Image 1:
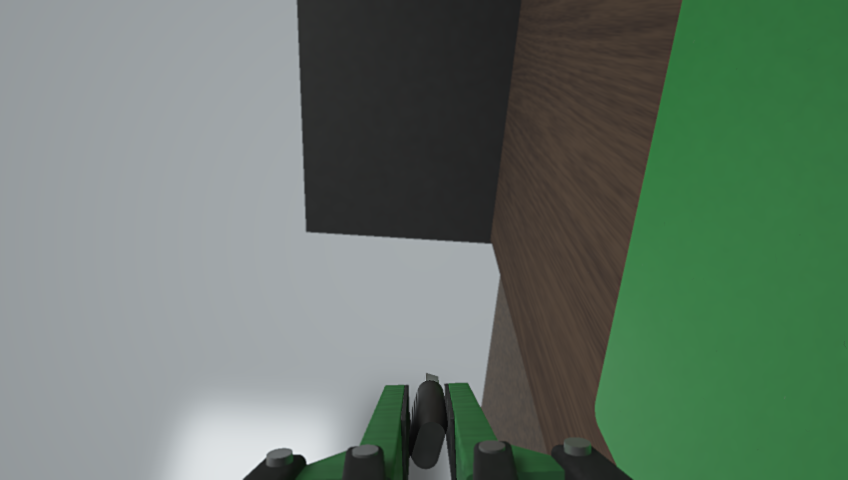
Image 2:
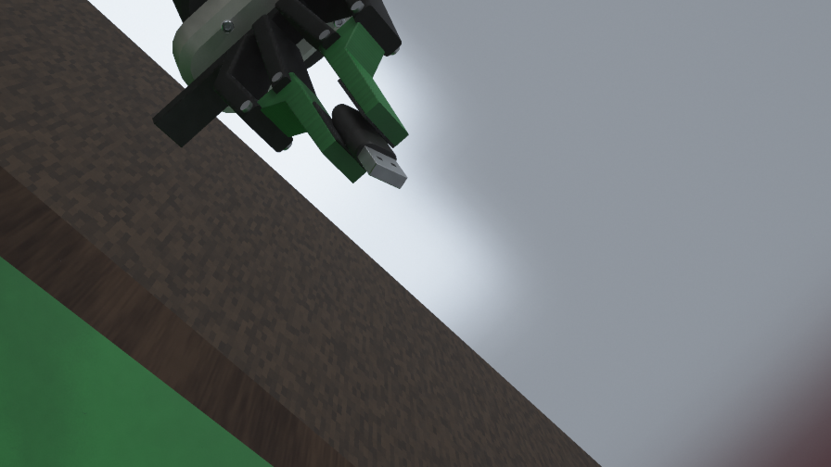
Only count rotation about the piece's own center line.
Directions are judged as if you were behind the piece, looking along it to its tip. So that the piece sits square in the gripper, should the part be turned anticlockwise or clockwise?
Anticlockwise
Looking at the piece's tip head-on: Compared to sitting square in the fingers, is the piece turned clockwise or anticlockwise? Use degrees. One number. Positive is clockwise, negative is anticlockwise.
-18
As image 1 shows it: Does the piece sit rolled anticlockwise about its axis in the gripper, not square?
No
